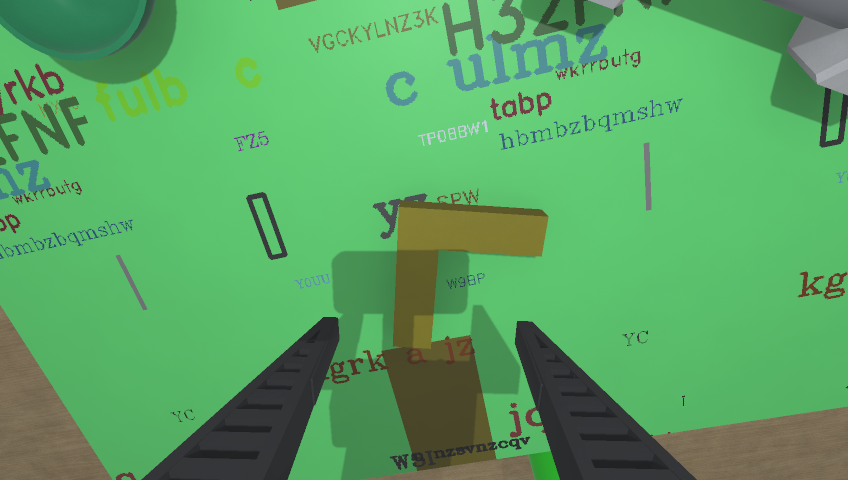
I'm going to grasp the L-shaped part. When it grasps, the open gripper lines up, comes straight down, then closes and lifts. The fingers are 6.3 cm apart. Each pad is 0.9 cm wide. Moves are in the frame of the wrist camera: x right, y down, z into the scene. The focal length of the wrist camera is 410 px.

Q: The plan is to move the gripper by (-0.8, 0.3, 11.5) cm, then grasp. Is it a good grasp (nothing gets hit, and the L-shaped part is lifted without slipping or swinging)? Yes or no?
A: Yes

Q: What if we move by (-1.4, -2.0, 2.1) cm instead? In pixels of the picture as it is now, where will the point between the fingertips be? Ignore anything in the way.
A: (391, 269)

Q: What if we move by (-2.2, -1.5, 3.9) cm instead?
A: (377, 278)
